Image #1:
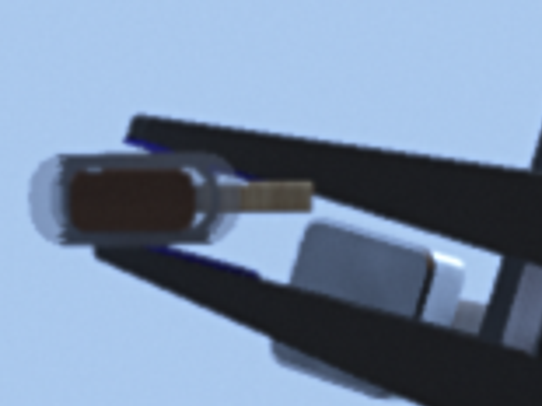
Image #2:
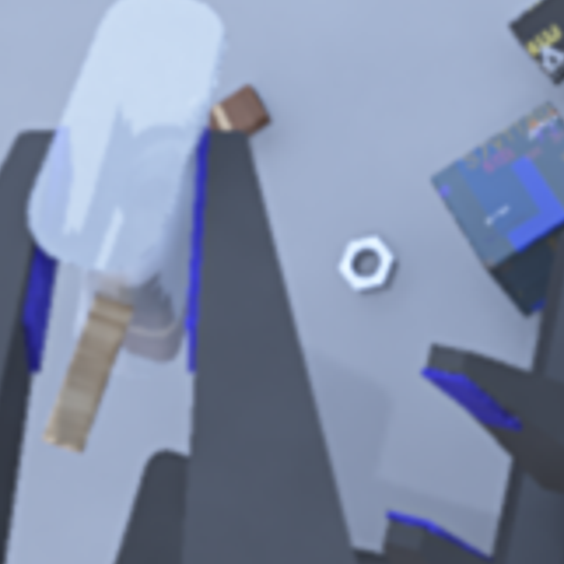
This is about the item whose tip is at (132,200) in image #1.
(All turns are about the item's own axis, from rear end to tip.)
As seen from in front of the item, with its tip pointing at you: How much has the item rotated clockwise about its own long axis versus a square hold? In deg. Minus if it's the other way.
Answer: -17

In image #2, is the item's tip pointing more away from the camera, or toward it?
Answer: Away

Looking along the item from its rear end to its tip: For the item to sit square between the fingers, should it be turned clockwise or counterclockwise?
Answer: Counterclockwise

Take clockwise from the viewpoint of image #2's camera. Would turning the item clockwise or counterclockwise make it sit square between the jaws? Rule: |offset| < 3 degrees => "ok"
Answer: Counterclockwise
